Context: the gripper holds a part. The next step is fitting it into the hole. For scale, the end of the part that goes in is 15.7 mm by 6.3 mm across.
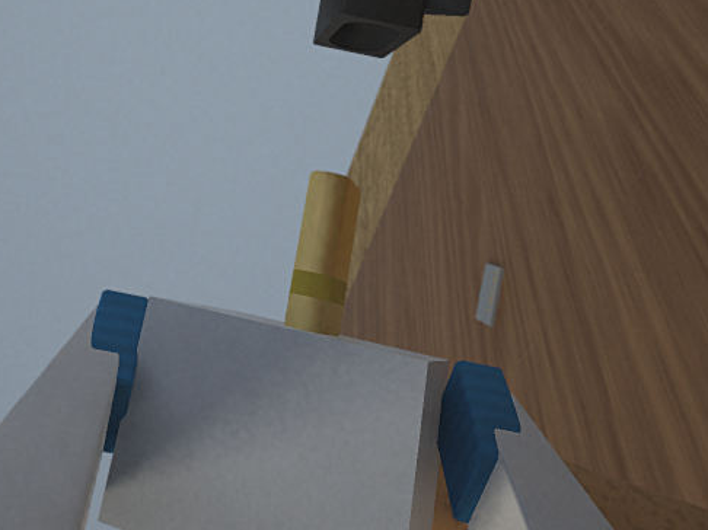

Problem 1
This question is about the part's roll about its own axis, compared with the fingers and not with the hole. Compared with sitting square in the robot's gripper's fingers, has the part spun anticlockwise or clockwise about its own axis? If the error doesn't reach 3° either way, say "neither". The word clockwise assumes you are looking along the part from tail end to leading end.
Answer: anticlockwise
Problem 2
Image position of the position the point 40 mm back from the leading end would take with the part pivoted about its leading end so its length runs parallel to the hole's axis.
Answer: (293, 454)
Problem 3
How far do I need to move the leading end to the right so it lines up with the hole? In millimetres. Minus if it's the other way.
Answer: 0.5
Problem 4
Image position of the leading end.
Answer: (336, 181)
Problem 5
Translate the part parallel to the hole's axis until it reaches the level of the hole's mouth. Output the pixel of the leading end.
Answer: (356, 55)
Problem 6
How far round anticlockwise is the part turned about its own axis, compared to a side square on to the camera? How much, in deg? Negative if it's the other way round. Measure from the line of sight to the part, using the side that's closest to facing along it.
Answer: 13
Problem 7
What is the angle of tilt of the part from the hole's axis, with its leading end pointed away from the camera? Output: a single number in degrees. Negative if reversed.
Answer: 5
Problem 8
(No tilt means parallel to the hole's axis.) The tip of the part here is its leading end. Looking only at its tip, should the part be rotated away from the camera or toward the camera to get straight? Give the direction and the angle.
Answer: Toward the camera, 5°
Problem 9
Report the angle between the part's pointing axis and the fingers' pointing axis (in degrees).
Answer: 49°
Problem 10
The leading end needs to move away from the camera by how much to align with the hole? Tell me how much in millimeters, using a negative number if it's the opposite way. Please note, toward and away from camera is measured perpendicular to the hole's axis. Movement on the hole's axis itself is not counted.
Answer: -12.4
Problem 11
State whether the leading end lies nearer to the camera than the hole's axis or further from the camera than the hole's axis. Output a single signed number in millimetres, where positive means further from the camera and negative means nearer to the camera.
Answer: 12.4
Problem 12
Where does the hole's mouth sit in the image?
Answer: (362, 37)
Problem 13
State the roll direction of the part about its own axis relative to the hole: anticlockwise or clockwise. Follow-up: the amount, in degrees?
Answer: anticlockwise, 24°
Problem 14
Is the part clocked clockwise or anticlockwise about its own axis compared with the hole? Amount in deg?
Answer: anticlockwise, 24°
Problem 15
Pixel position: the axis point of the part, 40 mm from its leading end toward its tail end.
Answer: (291, 459)
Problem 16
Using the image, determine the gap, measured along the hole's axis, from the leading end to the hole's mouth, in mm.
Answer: 20.7 mm
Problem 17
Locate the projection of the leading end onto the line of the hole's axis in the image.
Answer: (341, 176)
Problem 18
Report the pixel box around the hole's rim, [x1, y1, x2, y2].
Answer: [328, 22, 399, 51]
